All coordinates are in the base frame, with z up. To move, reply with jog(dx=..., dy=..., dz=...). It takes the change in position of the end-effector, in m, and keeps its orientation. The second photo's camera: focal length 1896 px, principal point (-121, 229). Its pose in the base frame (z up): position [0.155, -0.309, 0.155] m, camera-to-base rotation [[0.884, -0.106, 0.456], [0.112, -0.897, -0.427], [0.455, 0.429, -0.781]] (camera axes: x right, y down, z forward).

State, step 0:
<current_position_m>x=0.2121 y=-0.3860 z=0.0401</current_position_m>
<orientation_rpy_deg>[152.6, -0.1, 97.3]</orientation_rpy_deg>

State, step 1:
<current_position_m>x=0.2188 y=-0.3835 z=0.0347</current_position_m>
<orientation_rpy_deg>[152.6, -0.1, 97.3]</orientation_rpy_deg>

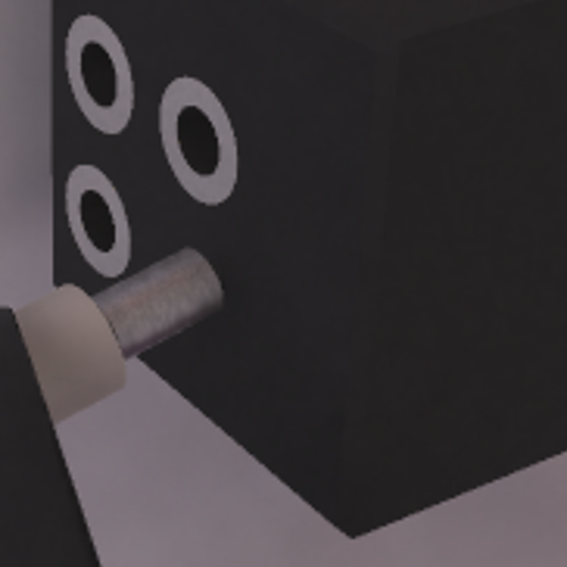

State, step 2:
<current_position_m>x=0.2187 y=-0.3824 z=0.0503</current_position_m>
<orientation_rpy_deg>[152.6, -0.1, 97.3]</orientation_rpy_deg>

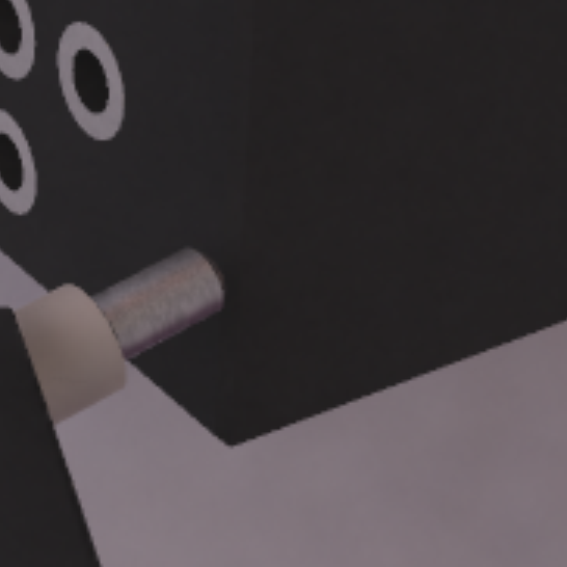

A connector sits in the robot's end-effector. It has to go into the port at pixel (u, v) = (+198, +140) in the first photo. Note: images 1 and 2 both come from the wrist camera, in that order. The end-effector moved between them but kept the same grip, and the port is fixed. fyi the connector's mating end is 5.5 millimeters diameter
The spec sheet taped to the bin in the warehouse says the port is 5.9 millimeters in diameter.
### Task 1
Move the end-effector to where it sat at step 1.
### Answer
jog(dx=0.0001, dy=-0.0011, dz=-0.0156)
